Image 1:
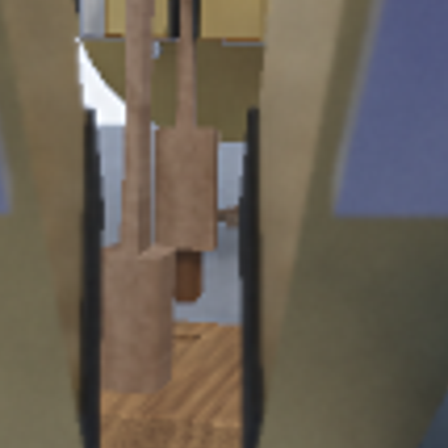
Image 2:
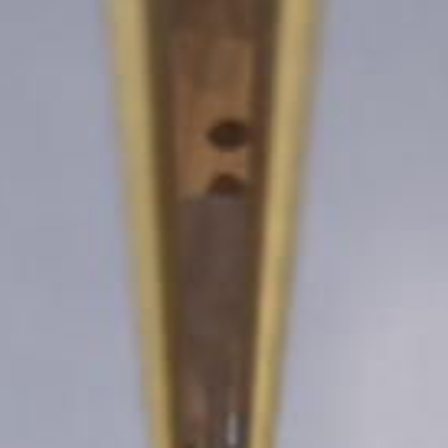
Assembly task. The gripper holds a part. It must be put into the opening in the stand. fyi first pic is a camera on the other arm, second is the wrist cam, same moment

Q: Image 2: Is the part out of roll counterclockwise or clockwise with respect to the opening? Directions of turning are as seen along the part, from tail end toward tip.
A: Counterclockwise

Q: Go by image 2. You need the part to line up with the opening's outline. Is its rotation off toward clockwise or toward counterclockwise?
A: It's off toward counterclockwise.

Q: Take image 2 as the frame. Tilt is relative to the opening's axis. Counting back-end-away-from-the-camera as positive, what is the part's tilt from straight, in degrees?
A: -7 degrees

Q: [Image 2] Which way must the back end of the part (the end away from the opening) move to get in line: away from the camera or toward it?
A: Away from the camera

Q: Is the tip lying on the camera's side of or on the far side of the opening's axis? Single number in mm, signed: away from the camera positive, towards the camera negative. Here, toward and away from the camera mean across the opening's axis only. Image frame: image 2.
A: +1

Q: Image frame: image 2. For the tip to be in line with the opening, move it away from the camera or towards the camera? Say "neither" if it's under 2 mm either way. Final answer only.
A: neither

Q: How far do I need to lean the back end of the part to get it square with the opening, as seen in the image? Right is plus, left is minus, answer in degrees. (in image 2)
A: 2°
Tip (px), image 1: (184, 303)
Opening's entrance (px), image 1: (185, 337)
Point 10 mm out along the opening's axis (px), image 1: (187, 277)
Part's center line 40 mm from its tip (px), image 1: (187, 54)
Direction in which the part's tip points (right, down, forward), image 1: [-0.01, 0.99, 0.10]
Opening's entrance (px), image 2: (229, 135)
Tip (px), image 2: (225, 181)
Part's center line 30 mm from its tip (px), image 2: (217, 395)
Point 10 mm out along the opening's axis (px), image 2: (229, 207)
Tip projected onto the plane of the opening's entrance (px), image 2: (225, 139)
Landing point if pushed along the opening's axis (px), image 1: (183, 338)
